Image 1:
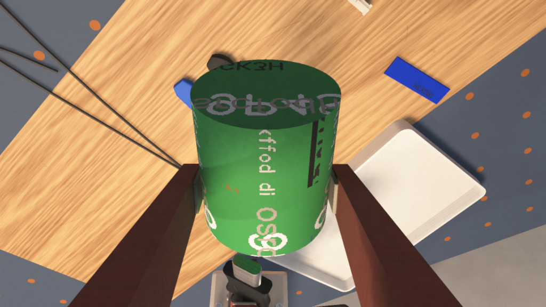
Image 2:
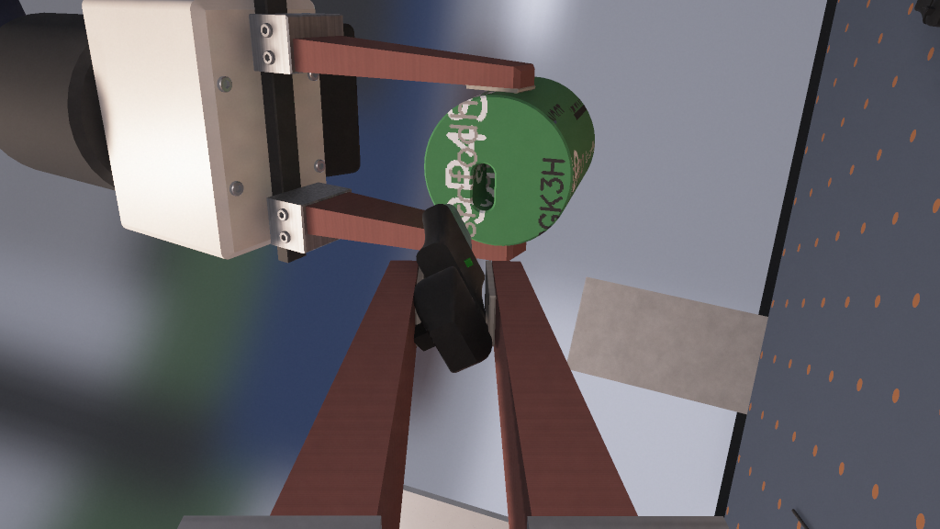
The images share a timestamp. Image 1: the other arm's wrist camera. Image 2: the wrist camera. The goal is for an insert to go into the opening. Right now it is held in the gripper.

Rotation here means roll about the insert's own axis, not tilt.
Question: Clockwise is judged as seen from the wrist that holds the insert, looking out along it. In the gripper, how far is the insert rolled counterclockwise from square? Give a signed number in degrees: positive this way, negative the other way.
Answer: 27
